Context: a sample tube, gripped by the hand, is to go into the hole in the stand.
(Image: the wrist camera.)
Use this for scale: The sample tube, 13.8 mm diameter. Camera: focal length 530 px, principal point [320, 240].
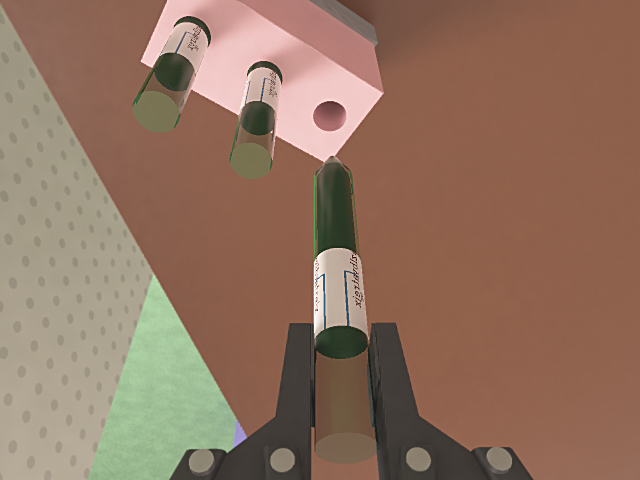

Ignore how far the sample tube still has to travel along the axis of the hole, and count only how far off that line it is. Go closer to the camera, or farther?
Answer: Farther.
